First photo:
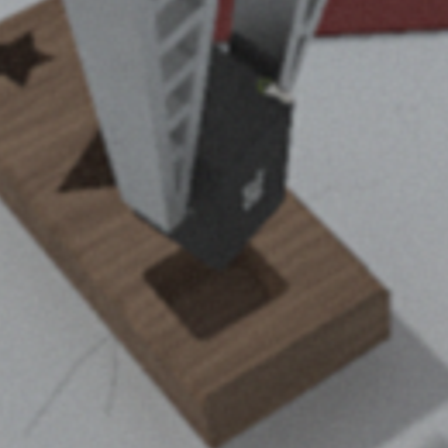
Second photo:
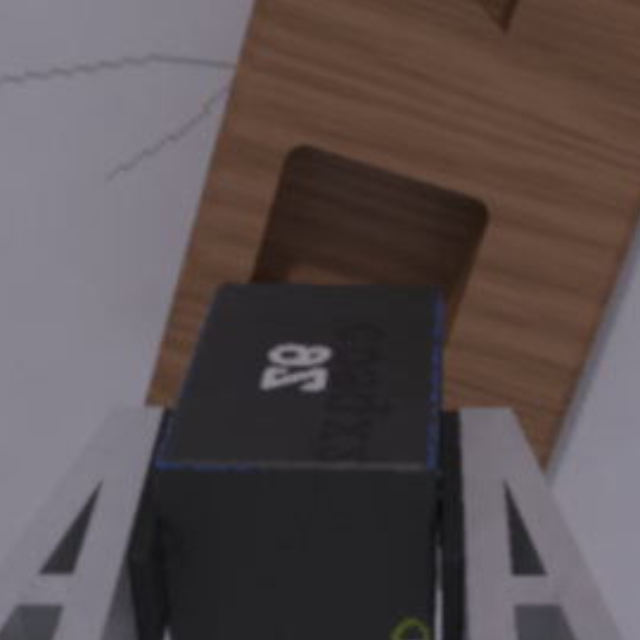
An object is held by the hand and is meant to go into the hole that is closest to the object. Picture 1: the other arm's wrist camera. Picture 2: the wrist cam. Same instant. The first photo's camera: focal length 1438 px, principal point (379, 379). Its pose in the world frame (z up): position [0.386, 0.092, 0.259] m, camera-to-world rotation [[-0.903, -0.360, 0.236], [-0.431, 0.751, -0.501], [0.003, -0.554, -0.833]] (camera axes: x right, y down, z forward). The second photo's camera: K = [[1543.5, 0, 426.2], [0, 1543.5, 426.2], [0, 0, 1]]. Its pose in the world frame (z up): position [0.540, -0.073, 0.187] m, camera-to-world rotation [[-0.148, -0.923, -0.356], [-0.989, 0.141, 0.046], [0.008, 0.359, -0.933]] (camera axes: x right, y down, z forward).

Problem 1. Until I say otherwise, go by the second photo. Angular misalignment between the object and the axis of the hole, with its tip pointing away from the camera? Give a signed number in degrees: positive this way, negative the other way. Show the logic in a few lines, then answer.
If it were straight, the object would be seen about 20° from end-on
It's seen about 29° from end-on
Its tail end leans 29 - 20 = 9° away from the camera, so its tip points towards the camera
Answer: -9
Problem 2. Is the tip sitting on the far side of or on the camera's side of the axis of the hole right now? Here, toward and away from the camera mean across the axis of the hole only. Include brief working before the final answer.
The second photo: tip at (331, 383), hole at (362, 270)
The first photo: tip at (209, 207), hole at (215, 280)
Let g be the gap along the axis, d the offset away from the second photo's camera, and s the offset to the right in the second photo
s ≈ -1.6 mm
In the second photo it looks 11.1 mm out along the axis: 0.27 g + 0.96 d + 0.02 s = 11.1
In the first photo it looks 14.1 mm out along the axis: 0.62 g - 0.63 d + 0.48 s = 14.1
Solving: g = 27.8 mm, d = 3.8 mm
Answer: far side
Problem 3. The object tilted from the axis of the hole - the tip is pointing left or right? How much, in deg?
1 deg right
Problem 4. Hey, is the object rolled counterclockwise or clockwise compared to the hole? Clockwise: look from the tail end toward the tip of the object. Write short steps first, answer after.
Across its tip, its midline runs from (221, 382) to (442, 385)
Matched to the hole, that would run from (224, 352) to (437, 414)
So it's rolled about 18° counterclockwise
Answer: counterclockwise
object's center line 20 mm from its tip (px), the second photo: (312, 495)
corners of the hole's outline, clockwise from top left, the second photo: (290, 139), (494, 203), (429, 394), (233, 335)
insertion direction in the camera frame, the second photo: [-0.01, -0.36, 0.93]
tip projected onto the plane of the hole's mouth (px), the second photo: (344, 301)
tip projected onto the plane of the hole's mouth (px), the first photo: (222, 294)
